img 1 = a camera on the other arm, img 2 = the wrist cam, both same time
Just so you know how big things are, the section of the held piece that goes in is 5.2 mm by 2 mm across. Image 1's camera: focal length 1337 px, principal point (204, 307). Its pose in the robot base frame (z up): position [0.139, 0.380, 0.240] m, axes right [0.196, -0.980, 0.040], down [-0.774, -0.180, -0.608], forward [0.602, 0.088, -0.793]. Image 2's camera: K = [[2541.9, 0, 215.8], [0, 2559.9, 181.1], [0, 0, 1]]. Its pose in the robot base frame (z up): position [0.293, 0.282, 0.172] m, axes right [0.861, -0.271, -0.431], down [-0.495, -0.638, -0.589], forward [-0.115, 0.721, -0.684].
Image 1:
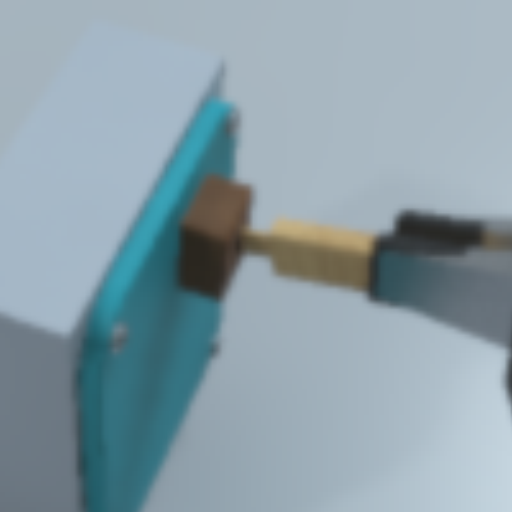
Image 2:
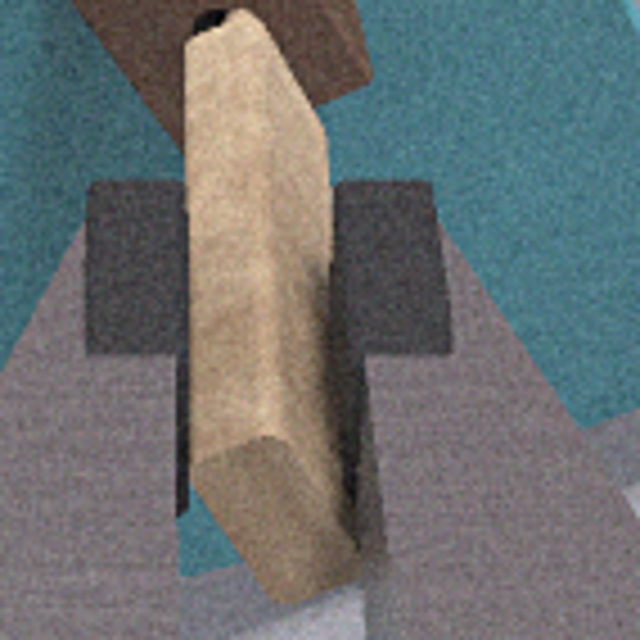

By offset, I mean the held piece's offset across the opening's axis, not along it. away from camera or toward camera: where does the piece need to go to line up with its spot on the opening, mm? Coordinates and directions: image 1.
toward camera, 1.1 mm
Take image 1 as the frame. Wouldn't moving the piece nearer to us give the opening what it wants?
Yes
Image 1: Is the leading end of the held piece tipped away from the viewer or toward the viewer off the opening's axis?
away
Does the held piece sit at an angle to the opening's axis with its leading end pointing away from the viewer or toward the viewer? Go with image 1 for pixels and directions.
away
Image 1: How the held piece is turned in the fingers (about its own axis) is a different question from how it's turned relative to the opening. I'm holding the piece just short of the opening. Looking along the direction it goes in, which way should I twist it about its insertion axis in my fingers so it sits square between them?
Clockwise
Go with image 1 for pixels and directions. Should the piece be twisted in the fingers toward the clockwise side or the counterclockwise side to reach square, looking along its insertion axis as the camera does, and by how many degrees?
the clockwise side, 27 degrees
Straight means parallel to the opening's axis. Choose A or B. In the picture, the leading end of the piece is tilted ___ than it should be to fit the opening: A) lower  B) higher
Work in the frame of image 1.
A
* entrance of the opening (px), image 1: (238, 245)
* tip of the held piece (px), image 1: (245, 241)
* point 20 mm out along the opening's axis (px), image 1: (354, 282)
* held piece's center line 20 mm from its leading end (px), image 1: (361, 262)
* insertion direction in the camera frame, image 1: [-0.93, -0.31, 0.19]
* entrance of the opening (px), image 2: (226, 43)
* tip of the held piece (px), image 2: (252, 43)
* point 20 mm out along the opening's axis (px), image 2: (272, 295)
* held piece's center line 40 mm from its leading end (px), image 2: (277, 507)
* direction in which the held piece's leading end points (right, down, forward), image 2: [-0.02, -0.58, 0.81]
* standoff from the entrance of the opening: 0.7 mm
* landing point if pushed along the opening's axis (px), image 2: (251, 35)
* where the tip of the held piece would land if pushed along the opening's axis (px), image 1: (241, 239)
